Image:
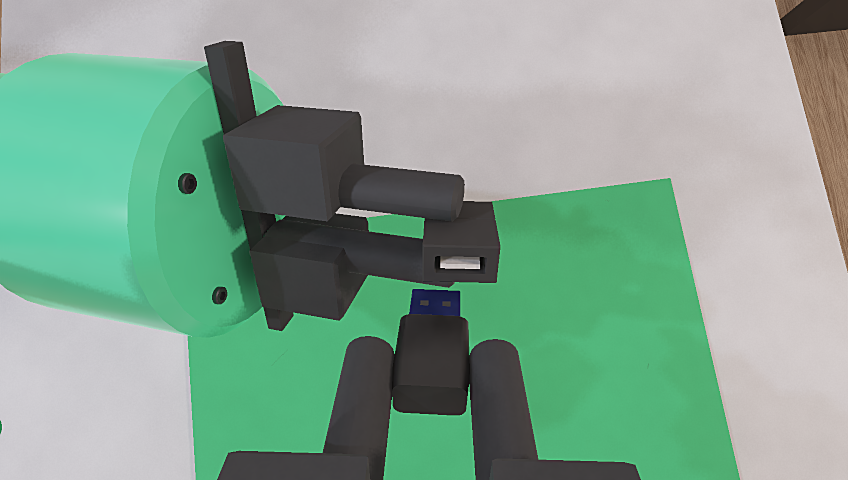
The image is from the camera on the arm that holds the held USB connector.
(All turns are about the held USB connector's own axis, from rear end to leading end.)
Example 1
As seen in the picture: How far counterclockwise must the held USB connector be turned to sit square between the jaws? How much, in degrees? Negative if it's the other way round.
0

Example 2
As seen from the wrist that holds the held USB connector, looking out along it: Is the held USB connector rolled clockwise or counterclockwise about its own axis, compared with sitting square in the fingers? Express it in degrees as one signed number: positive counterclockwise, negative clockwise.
0
